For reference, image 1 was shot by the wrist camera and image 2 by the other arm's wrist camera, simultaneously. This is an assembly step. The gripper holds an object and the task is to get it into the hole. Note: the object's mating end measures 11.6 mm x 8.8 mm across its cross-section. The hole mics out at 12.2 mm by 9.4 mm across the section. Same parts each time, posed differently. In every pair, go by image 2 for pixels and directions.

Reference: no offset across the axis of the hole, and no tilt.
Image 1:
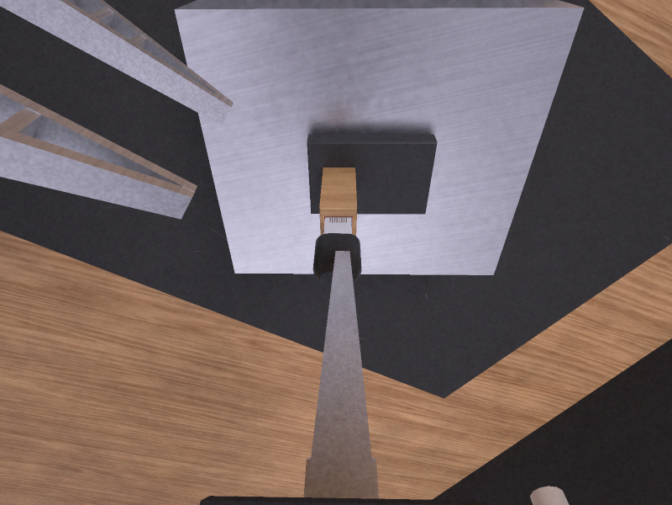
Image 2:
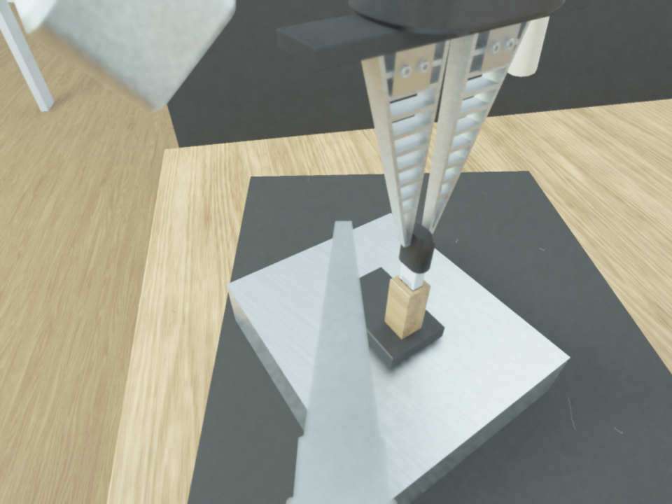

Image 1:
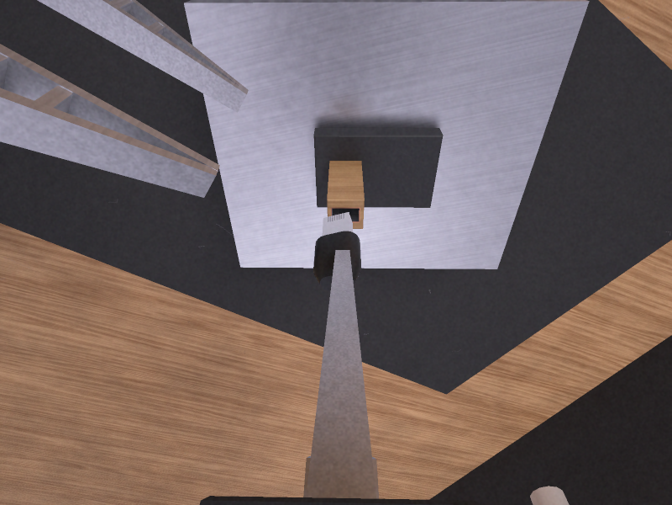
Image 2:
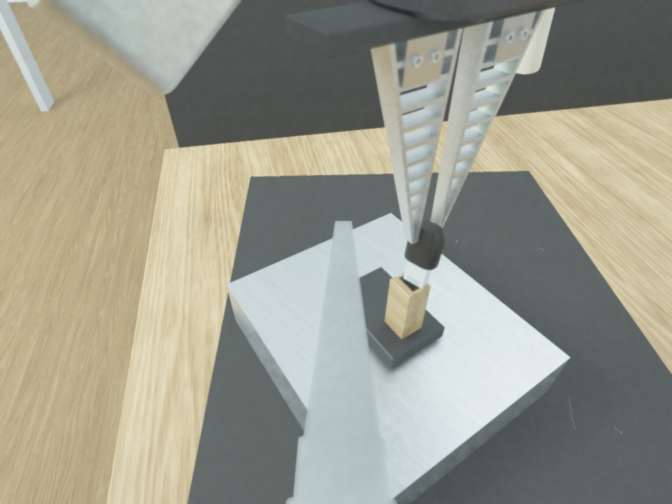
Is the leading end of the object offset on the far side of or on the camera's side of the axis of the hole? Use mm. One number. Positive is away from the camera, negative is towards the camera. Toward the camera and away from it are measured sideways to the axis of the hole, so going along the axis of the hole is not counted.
-2

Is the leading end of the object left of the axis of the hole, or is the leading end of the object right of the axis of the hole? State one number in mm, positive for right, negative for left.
+3

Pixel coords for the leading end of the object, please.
(415, 280)

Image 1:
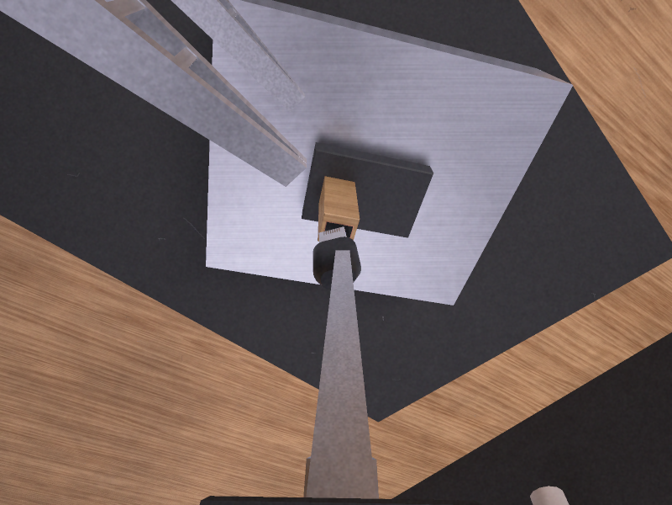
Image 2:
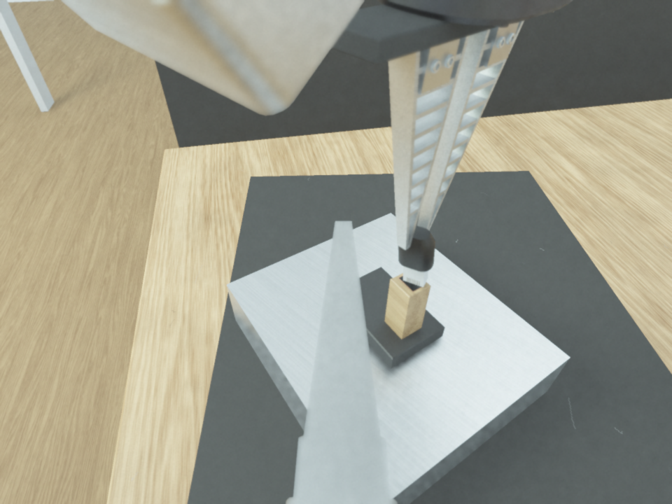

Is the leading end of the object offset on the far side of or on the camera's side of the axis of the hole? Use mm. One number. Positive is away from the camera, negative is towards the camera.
-1

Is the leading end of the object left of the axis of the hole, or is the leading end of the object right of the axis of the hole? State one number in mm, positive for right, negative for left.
+2

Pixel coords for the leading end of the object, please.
(415, 279)

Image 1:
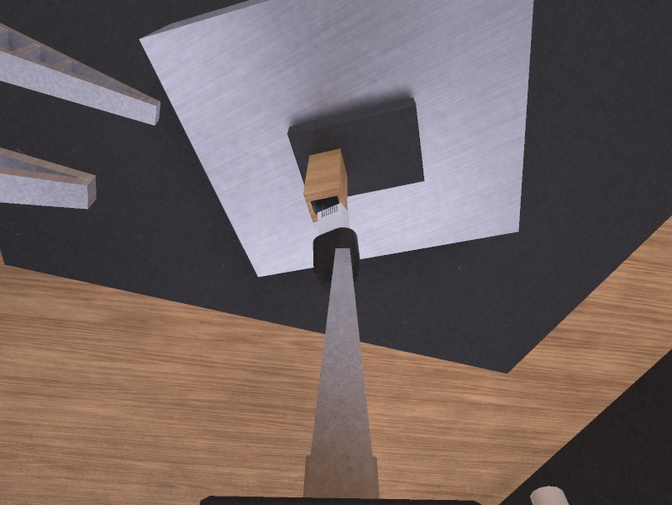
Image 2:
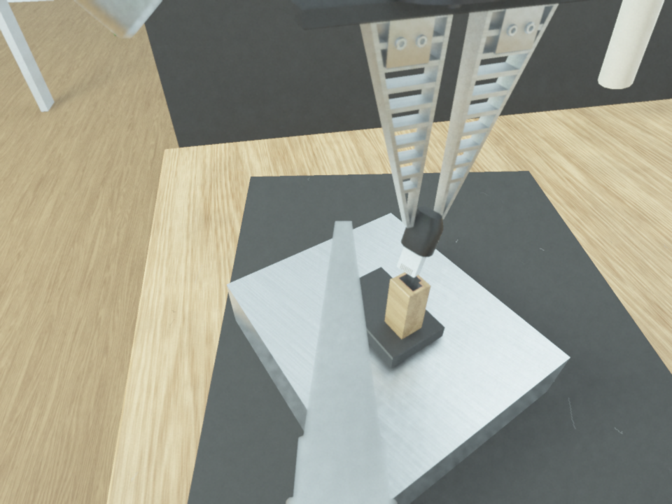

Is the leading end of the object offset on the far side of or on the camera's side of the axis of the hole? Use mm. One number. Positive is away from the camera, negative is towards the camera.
+2

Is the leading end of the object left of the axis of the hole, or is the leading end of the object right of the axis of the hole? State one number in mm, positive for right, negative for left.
-2

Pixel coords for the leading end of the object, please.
(408, 270)

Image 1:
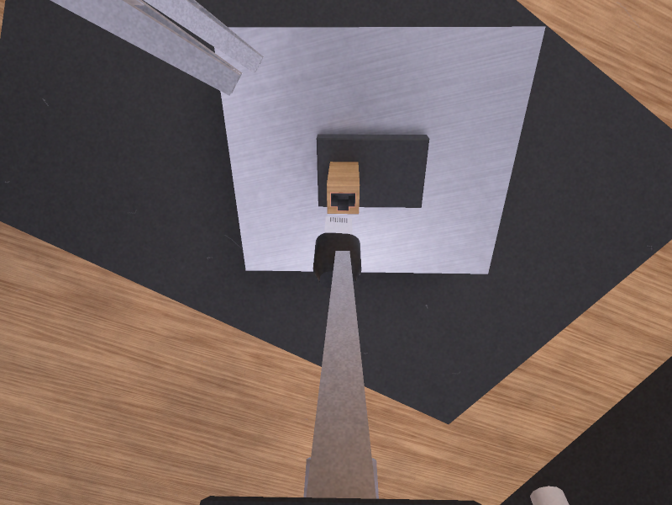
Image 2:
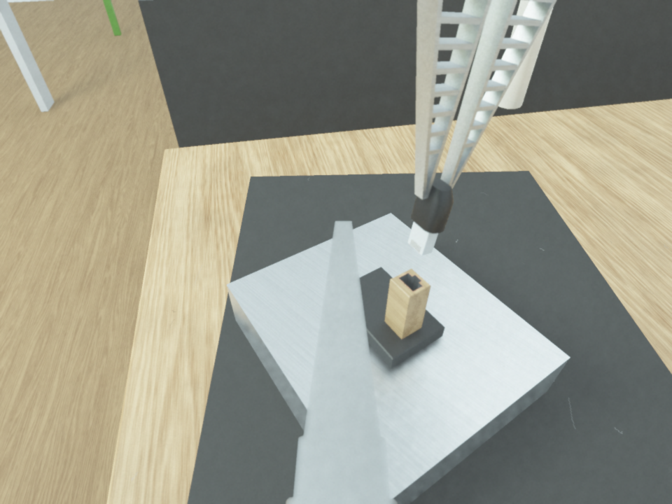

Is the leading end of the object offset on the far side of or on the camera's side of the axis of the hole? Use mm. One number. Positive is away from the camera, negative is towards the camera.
-1

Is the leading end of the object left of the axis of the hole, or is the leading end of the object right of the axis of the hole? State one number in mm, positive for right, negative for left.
+1

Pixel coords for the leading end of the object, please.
(419, 248)
